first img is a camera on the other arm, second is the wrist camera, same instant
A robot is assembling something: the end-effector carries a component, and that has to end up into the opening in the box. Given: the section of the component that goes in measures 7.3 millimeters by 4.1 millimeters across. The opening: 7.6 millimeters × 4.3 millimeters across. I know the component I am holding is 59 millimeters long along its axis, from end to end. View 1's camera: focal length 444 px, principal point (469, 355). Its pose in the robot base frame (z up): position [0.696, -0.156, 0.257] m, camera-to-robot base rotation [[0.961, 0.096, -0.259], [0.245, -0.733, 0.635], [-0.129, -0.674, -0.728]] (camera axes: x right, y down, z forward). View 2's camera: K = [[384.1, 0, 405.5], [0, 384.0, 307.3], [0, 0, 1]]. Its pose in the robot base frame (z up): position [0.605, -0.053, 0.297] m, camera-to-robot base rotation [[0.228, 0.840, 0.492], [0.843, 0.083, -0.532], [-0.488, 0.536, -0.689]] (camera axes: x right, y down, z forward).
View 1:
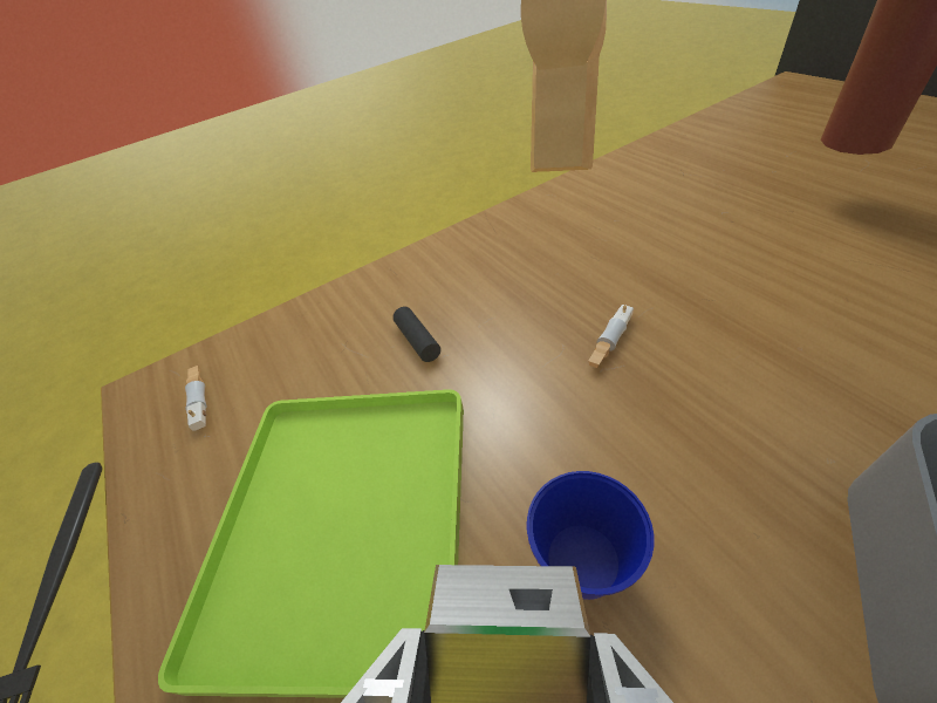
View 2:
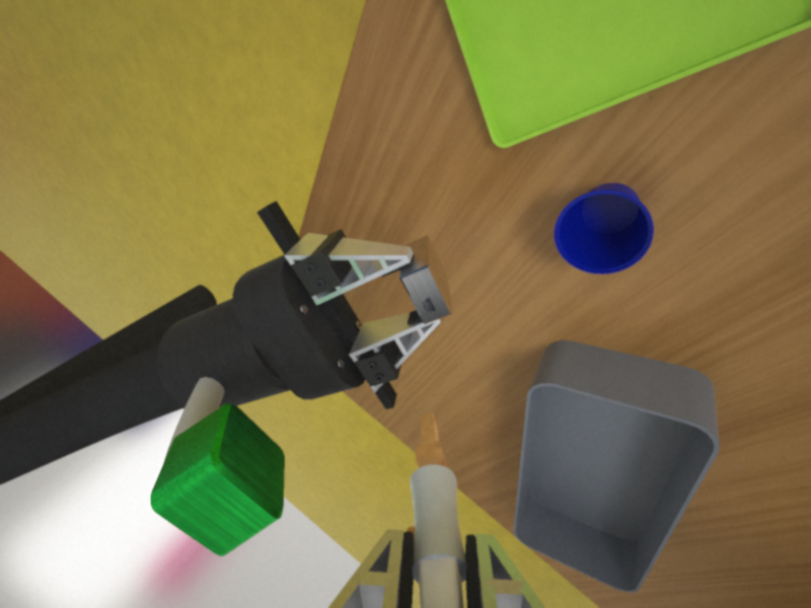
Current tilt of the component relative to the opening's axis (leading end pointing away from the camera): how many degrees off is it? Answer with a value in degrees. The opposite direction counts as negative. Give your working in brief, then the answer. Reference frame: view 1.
If it were straight, the component would be seen about 93° from end-on
It's seen about 96° from end-on
Its tail end leans 96 - 93 = 3° away from the camera, so its leading end points towards the camera
Answer: -3
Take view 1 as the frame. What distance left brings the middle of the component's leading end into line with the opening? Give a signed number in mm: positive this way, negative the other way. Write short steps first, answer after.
Leading end at (559, 169), opening at (531, 599)
Gap along the axis ≈ 67.3 mm
Pushed straight in, it lands at (549, 609)
Its miss has a component of 18.2 px right
Scale that way ≈ 6.07 px/mm
Offset = 18.2 / 6.07 = 3.0 mm
Answer: +3.0
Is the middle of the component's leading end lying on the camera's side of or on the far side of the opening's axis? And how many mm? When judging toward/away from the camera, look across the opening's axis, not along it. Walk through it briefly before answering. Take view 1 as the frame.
View 1: leading end at (559, 169), opening at (531, 599)
View 2: leading end at (428, 421), opening at (428, 305)
Let g be the gap along the axis, d the offset away from view 1's camera, and s the offset to the right in view 1
s ≈ 3.0 mm
In view 1 it looks 44.0 mm out along the axis: 0.67 g + 0.74 d - 0.02 s = 44.0
In view 2 it looks -0.7 mm across the axis (right is positive): 0.96 d + 0.29 s = -0.7
Solving: g = 67.6 mm, d = -1.6 mm
Answer: camera's side, 1.6 mm
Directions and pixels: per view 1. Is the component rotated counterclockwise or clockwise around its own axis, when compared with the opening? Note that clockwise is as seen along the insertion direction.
clockwise
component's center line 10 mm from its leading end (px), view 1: (563, 70)
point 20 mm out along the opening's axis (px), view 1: (531, 500)
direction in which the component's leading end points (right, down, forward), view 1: [0.02, 0.96, 0.29]
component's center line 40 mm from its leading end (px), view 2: (439, 566)
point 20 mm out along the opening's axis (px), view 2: (428, 328)
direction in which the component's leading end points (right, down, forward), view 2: [0.00, -0.48, 0.88]
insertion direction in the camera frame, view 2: [0.04, -0.47, 0.88]
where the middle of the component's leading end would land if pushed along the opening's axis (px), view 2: (426, 312)
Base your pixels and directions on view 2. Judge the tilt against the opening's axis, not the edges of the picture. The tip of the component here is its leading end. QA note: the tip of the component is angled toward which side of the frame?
Left
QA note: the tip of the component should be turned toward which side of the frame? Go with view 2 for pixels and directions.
Right
